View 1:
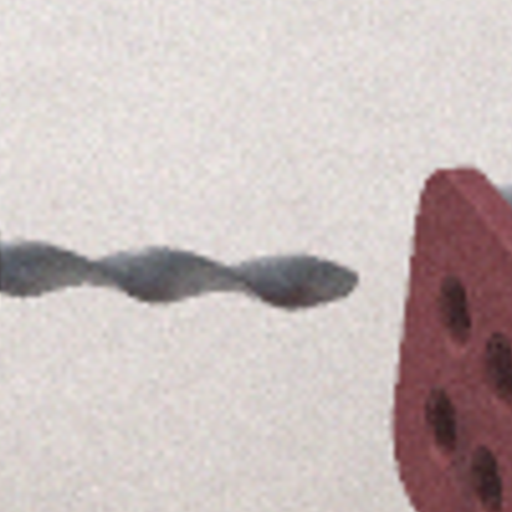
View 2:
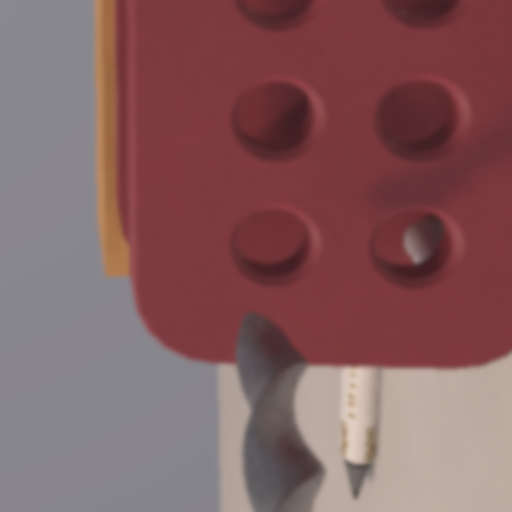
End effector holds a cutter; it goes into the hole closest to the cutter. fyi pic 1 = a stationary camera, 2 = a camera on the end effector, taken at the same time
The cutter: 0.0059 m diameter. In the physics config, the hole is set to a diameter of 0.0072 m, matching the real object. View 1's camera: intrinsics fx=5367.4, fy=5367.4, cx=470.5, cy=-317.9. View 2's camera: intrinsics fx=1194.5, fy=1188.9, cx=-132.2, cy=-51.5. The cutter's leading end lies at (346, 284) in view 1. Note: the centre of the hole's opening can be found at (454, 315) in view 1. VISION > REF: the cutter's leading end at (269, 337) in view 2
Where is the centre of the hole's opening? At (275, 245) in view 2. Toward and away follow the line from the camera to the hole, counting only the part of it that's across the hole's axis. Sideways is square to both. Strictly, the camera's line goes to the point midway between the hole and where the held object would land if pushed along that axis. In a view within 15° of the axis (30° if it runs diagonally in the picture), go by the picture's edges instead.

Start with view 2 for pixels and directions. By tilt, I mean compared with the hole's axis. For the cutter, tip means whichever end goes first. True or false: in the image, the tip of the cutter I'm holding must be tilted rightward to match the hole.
False

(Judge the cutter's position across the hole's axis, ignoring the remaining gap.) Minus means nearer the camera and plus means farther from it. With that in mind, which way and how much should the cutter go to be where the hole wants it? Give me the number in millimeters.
-2.4 mm

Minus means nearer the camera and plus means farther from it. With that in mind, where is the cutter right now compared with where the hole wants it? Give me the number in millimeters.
+2.4 mm
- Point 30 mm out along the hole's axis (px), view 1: (180, 337)
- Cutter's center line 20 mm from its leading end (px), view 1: (167, 276)
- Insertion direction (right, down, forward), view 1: [0.92, -0.03, 0.38]
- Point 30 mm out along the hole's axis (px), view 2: (358, 430)
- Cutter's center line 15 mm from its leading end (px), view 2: (280, 435)
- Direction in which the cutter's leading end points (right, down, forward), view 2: [0.26, -0.20, 0.94]
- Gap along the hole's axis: 11.0 mm
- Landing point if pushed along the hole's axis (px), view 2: (247, 278)
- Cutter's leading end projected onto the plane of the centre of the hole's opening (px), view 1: (444, 277)

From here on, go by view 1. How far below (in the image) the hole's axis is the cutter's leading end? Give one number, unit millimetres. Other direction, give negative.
-4.0

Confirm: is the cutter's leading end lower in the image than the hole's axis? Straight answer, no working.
No

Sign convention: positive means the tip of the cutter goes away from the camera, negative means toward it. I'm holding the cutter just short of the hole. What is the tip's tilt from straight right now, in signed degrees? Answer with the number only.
4.0

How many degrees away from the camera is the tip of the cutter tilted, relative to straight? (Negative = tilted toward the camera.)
4.0°

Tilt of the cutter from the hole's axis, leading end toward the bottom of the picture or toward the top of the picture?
Down
